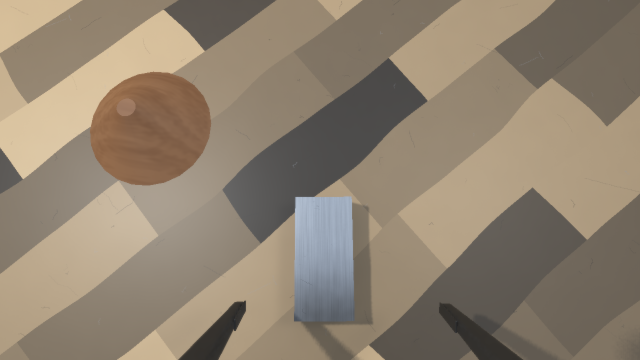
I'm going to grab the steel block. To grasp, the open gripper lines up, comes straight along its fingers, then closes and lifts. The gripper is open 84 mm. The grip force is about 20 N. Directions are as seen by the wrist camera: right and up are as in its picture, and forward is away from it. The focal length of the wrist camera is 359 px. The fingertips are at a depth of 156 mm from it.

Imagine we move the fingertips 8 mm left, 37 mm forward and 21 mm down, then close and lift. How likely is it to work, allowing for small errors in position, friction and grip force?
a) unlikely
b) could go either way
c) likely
b

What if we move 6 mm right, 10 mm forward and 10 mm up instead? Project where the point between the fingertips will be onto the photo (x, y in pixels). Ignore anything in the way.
(353, 278)

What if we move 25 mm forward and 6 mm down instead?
(339, 299)

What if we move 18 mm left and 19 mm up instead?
(301, 263)

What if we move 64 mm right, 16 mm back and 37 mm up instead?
(509, 227)

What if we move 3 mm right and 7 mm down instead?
(349, 322)

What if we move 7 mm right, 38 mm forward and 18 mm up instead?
(350, 248)
